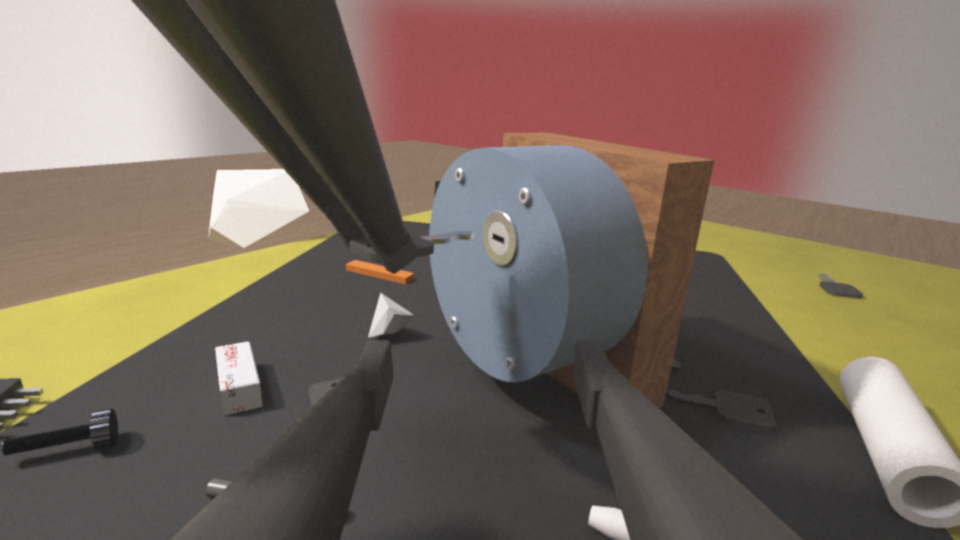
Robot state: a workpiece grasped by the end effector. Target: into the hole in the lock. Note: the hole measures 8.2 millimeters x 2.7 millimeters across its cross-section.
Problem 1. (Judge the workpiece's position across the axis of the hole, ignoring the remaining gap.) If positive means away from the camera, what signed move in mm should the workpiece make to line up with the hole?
+1 mm
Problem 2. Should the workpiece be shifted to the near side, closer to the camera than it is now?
No
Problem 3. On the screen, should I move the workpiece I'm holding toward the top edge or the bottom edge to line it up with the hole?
bottom
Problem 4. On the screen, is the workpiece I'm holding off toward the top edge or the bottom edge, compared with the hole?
top
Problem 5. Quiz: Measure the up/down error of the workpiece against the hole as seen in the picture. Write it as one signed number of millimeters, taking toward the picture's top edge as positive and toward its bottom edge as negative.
+3 mm
